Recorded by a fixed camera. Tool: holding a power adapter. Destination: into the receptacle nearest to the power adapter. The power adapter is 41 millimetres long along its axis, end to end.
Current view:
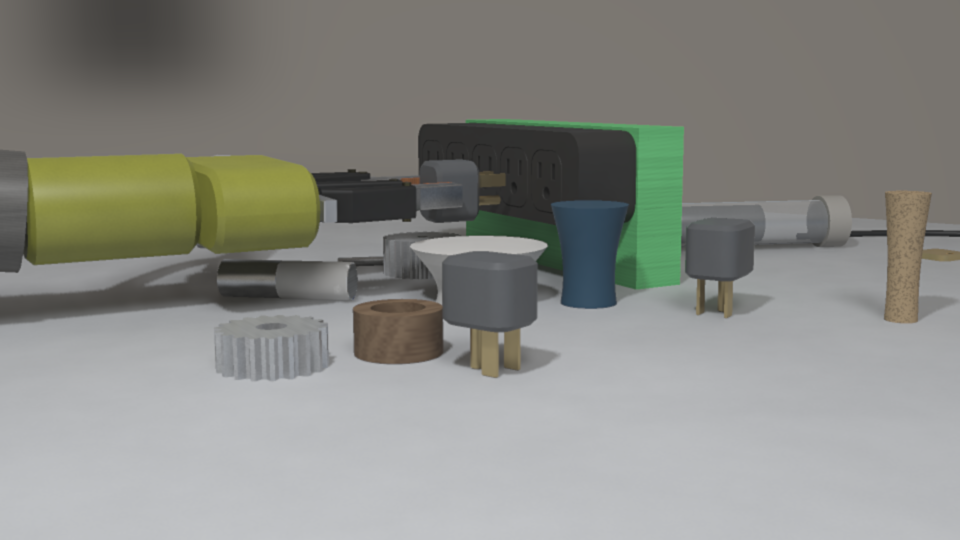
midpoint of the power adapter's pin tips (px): (499, 188)
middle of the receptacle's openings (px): (513, 177)
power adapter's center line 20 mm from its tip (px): (465, 190)
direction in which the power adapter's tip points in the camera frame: [0.88, -0.08, 0.46]
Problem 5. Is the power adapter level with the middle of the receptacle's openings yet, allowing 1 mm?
no
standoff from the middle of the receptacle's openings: 8.9 mm
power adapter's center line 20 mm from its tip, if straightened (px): (465, 190)
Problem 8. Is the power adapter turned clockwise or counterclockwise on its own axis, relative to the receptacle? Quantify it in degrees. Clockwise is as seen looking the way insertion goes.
clockwise, 1 degree
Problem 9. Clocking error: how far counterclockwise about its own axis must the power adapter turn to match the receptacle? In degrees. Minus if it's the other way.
1
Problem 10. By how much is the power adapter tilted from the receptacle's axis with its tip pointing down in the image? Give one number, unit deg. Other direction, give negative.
0
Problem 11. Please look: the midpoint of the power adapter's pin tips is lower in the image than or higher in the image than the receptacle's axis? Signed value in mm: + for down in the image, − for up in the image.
5.5
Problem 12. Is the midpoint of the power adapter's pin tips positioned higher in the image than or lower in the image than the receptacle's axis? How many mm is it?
lower, 5.5 mm
